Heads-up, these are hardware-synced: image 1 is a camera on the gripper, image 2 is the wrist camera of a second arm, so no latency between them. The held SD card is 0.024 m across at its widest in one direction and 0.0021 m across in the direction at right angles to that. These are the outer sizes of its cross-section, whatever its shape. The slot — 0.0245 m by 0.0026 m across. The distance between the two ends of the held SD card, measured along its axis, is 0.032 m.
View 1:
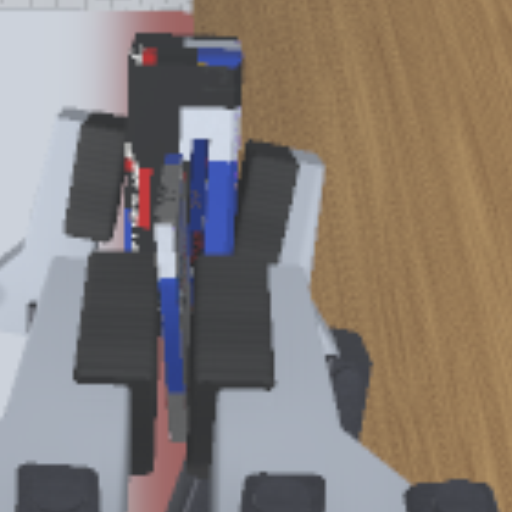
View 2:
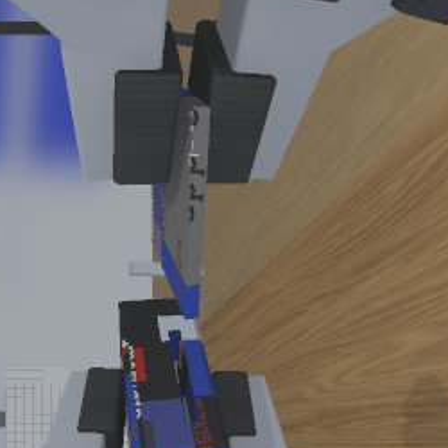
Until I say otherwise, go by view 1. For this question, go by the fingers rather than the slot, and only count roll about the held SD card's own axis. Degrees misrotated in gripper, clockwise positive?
-6°
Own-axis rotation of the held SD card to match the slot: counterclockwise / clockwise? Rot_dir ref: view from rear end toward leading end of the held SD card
Clockwise
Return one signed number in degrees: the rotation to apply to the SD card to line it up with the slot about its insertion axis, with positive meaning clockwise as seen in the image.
6
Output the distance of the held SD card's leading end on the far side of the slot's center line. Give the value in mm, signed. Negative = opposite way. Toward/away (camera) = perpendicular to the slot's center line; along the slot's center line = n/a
-3.1
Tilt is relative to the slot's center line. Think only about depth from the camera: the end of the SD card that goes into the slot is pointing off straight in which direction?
Away from the camera
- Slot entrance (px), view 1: [196, 220]
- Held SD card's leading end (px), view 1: [180, 244]
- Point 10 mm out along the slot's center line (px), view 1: [197, 242]
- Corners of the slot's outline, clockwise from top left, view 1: [191, 138], [209, 139], [201, 297], [184, 296]
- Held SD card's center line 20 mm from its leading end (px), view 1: [175, 297]
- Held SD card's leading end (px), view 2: [172, 277]
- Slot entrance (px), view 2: [182, 372]
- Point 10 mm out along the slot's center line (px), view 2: [185, 331]
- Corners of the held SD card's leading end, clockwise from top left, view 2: [151, 244], [162, 243], [198, 318], [184, 320]
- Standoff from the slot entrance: 19.6 mm
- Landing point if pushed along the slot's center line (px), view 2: [168, 361]
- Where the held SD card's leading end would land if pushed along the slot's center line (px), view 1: [182, 199]
